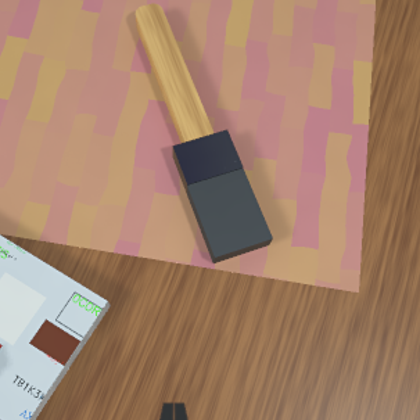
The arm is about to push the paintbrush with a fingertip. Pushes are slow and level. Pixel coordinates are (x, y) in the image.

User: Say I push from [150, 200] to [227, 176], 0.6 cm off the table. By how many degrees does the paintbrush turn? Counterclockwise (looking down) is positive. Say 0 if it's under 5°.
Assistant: 17
